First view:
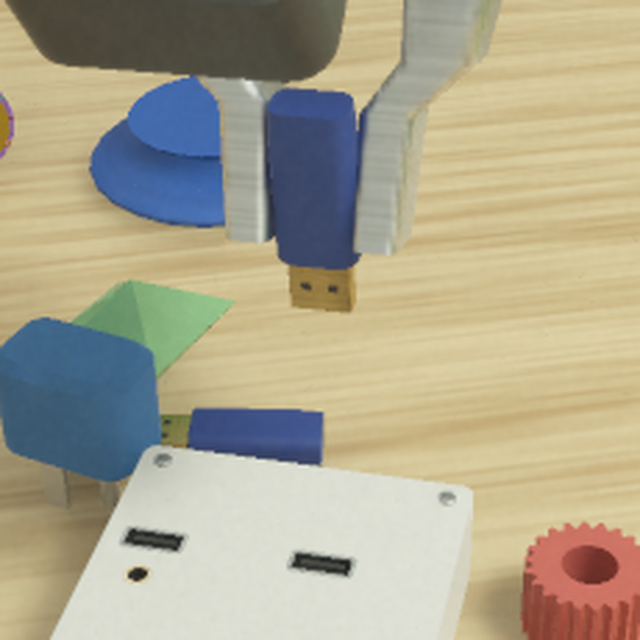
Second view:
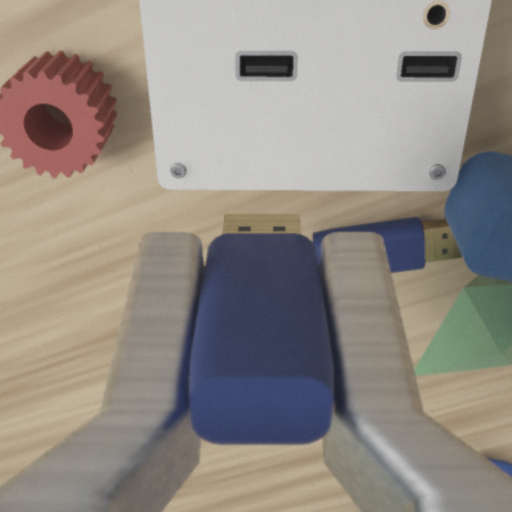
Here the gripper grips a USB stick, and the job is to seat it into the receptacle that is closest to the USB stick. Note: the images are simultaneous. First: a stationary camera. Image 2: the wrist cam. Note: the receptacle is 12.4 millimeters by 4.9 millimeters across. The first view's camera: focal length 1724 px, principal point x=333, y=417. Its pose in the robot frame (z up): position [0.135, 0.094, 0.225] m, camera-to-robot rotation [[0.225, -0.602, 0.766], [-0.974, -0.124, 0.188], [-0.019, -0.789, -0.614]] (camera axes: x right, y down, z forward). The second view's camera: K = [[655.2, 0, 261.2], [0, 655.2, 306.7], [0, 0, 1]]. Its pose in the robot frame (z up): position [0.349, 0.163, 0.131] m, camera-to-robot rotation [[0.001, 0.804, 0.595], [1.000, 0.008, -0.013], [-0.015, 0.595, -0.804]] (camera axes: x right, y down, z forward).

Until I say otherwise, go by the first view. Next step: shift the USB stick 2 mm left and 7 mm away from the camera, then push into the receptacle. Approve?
Not yet. That move goes the wrong way. Swing the USB stick's back end 4° away from the camera, pivoting on its tip. Shift the USB stick 2 mm left and 7 mm towards the camera. Then slide it straight in.
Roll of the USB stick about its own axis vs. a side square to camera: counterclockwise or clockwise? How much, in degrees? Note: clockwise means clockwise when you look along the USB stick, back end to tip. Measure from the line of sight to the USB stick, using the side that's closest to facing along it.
Clockwise, 15°
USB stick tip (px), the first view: x=323, y=304
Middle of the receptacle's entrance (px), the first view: x=321, y=564
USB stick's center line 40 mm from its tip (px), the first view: x=312, y=125
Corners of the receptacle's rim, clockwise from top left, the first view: x=296, y=552, x=353, y=560, x=348, y=576, x=290, y=567
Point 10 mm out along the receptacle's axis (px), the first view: x=320, y=528
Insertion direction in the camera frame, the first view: [0.02, 0.79, 0.61]
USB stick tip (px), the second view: x=261, y=226
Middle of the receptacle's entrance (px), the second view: x=266, y=66
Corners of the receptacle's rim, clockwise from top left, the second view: x=239, y=55, x=293, y=55, x=293, y=77, x=239, y=76
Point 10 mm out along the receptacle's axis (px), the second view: x=265, y=79
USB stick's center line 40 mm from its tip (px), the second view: x=261, y=384
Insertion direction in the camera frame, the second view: [0.02, -0.59, 0.80]
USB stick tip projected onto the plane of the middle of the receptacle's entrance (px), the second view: x=265, y=97
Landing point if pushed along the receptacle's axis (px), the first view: x=330, y=541
